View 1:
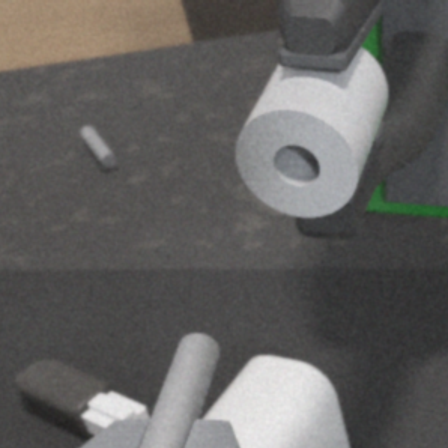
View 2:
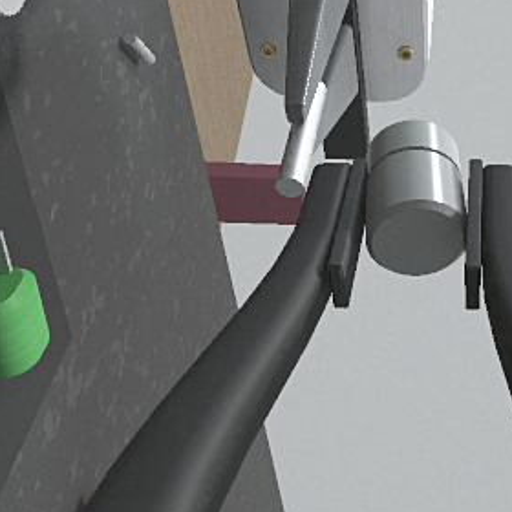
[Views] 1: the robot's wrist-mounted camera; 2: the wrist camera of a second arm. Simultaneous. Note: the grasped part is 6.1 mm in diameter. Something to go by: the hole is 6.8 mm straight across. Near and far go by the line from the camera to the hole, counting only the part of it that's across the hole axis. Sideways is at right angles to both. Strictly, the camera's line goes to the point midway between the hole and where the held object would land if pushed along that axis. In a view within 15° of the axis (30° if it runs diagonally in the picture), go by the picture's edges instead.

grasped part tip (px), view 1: [199, 349]
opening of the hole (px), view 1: [296, 165]
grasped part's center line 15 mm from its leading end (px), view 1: [177, 412]
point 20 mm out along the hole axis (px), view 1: [257, 249]
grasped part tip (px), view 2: [289, 187]
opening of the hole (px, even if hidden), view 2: [412, 157]
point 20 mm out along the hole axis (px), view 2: [409, 101]
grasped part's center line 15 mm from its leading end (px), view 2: [301, 139]
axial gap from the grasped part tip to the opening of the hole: 12 mm
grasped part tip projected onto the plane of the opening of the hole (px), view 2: [284, 224]
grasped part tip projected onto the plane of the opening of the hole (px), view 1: [222, 300]
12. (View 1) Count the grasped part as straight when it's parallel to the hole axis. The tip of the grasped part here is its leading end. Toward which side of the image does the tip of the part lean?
Left
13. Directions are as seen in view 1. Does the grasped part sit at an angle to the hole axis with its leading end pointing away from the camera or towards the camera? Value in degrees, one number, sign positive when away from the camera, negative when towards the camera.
9
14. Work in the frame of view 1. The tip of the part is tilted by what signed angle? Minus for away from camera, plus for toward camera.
-9°
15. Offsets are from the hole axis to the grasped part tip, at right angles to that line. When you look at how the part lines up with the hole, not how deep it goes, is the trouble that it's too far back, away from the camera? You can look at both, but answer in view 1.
Yes
